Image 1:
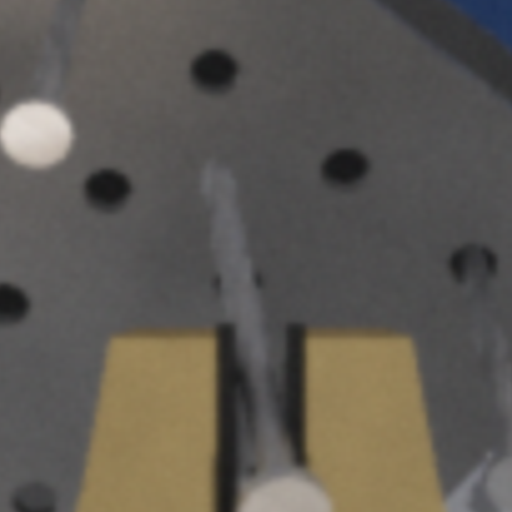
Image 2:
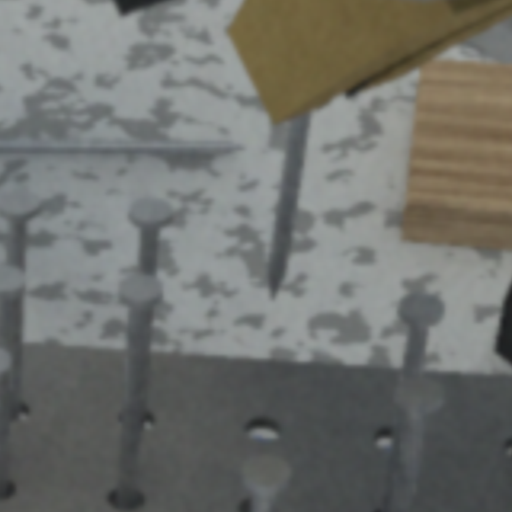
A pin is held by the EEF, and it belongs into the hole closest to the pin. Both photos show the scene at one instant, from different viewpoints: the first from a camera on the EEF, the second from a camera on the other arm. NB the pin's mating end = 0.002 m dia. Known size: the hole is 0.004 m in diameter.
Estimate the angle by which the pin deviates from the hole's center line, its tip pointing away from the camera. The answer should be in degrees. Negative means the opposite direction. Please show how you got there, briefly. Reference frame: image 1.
If it were straight, the pin would be seen about 28° from end-on
It's seen about 25° from end-on
Its tail end leans 28 - 25 = 3° nearer to the camera, so its tip points further from the camera
So: 3

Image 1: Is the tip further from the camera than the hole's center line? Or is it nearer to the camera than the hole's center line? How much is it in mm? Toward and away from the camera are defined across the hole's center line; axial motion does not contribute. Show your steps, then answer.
Image 1: tip at (212, 158), hole at (214, 72)
Image 2: tip at (272, 299), hole at (263, 428)
Let g be the gap along the axis, d the offset away from image 1's camera, and s the offset to the right in image 1
s ≈ 0.2 mm
In image 1 it looks 5.9 mm out along the axis: 0.43 g + 0.9 d = 5.9
In image 2 it looks 13.3 mm out along the axis: 0.79 g - 0.49 d + 0.37 s = 13.3
Solving: g = 16.1 mm, d = -1.1 mm
So: 1.1 mm nearer

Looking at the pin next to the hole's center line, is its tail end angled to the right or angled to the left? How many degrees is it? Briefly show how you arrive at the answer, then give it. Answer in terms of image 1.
Tip at (212, 158)
30 mm back along its center line: (260, 393)
If it were straight, that would be at (198, 427)
The difference has a component of 59.9 px to the right
At about 18.8 px/mm, that's 59.9 / 18.8 = 3.2 mm
Its tail end leans asin(3.2 / 30) = 6° that way, so its tip points to the left
So: 6 deg right
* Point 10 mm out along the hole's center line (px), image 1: (210, 132)
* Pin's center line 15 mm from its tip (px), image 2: (292, 168)
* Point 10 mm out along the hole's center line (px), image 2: (271, 353)
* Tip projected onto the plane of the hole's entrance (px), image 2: (259, 422)
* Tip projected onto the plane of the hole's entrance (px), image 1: (218, 59)
